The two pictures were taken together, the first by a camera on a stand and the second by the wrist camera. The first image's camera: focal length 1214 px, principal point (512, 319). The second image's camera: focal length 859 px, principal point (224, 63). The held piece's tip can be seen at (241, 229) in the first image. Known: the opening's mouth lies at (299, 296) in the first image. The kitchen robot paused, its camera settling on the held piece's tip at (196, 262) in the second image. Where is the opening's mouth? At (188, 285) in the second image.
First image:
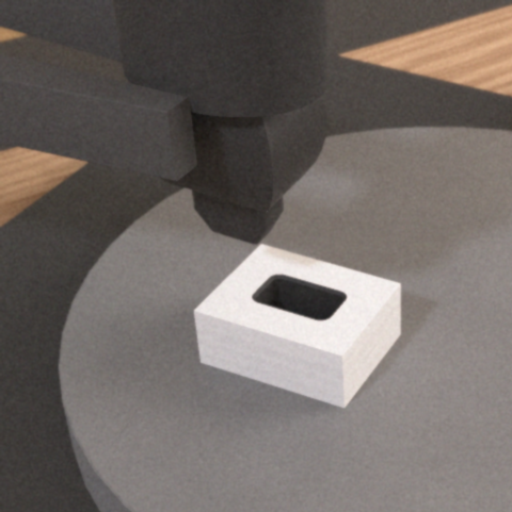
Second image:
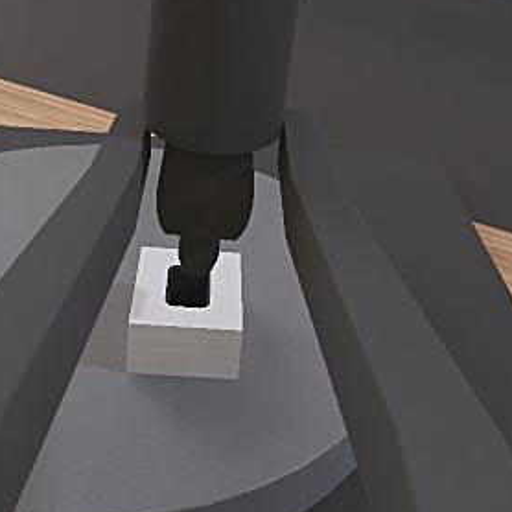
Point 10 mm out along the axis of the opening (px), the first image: (296, 249)
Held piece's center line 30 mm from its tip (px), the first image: (226, 71)
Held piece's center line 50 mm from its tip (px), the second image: (223, 13)
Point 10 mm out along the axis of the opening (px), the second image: (191, 243)
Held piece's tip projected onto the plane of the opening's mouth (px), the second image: (192, 314)
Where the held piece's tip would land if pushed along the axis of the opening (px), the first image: (246, 286)

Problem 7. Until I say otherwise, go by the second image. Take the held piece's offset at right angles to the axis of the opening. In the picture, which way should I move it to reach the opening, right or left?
left

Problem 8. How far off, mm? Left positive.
-1 mm

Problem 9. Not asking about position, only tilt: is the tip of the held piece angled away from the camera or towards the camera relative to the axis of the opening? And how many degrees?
Towards, 1.3 deg

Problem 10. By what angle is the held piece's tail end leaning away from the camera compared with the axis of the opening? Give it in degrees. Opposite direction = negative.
1.3

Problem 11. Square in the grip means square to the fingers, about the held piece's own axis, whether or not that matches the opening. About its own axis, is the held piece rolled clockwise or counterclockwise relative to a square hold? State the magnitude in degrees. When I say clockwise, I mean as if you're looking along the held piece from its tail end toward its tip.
Counterclockwise, 0.1 deg

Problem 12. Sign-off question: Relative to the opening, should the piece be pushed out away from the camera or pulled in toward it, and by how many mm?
Out away from the camera, 10 mm

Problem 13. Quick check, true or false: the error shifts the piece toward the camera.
True

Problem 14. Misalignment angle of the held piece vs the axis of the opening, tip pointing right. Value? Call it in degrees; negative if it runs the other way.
-1.7

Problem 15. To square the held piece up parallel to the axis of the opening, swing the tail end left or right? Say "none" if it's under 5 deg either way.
none
